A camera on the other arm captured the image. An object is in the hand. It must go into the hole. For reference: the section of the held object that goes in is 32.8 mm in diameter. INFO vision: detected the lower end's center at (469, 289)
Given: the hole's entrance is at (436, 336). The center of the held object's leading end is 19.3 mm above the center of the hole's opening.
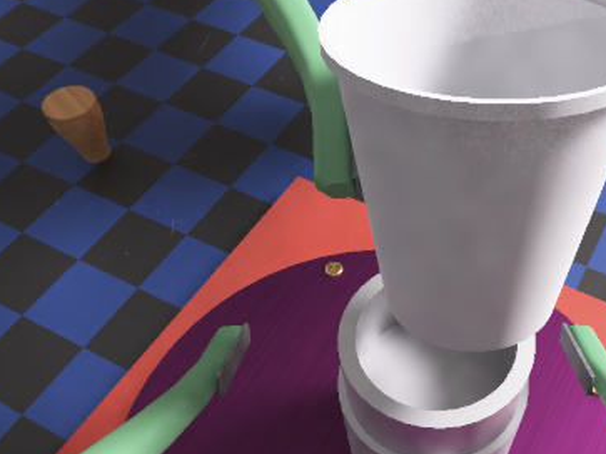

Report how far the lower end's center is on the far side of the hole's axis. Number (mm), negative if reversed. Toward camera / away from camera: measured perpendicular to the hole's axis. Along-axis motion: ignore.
-0.2

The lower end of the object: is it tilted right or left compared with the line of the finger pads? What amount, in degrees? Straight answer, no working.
0°

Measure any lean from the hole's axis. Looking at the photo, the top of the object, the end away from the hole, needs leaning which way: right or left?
right

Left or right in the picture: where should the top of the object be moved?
Right

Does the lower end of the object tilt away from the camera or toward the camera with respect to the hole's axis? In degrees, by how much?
toward, 12°

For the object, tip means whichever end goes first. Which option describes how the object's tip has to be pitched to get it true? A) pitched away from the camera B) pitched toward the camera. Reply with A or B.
A
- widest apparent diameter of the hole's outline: 162 px
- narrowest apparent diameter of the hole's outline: 138 px
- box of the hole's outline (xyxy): [355, 271, 517, 410]
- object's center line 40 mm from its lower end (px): (486, 85)
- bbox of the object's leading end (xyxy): [386, 237, 554, 351]
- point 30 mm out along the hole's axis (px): (443, 250)
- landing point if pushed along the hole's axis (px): (461, 340)
